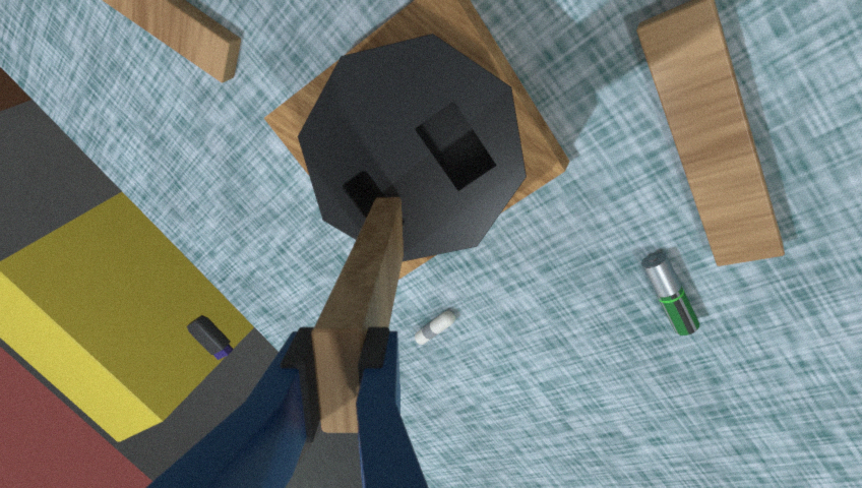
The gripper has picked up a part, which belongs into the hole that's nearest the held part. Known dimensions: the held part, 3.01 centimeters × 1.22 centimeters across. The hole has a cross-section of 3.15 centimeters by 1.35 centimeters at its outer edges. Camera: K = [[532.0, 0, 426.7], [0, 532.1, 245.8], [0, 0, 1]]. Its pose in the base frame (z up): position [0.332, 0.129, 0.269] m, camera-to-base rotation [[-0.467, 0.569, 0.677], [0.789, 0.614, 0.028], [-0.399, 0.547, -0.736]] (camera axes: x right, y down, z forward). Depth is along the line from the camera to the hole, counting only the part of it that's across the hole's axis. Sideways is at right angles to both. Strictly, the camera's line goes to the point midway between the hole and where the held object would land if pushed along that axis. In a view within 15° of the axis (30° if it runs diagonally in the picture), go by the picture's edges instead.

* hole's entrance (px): x=373, y=204
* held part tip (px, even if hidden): x=389, y=227
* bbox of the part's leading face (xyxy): [376, 198, 402, 256]
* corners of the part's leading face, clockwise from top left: x=376, y=198, x=400, y=198, x=402, y=256, x=379, y=256
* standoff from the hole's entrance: 2 mm
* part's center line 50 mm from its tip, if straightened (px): x=378, y=266
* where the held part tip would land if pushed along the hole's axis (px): x=390, y=226
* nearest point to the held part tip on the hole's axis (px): x=373, y=205
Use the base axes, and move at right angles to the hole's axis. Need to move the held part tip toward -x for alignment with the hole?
yes
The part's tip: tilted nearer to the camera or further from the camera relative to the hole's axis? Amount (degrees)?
0 degrees
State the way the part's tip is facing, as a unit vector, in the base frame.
[0.43, -0.16, -0.89]
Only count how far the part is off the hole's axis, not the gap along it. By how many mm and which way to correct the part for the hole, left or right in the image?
11 mm left
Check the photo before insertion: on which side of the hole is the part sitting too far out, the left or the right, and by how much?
The right, 11 mm
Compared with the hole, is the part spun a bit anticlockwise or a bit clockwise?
clockwise
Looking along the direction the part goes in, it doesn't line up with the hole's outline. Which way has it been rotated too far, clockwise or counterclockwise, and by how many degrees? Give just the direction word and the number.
clockwise 34
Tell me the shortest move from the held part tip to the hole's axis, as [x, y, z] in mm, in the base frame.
[-4.7, -12.3, -0.1]
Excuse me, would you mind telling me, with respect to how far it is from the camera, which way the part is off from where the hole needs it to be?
Too far from the camera
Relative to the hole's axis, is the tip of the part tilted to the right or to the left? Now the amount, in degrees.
0 degrees
